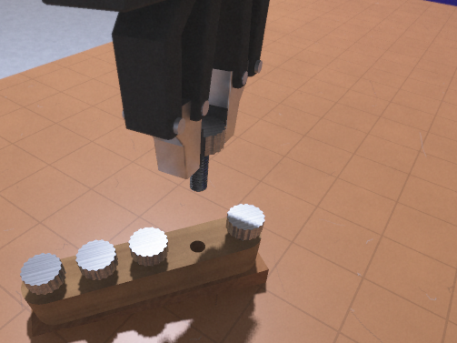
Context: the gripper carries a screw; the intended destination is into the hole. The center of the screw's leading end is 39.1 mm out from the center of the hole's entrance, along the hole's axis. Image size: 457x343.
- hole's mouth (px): [197, 246]
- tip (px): [198, 187]
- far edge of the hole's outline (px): [197, 240]
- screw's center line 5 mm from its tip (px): [198, 177]
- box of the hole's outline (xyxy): [189, 240, 205, 252]
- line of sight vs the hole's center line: 40°
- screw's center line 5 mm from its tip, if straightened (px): [198, 178]
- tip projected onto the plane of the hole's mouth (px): [196, 244]
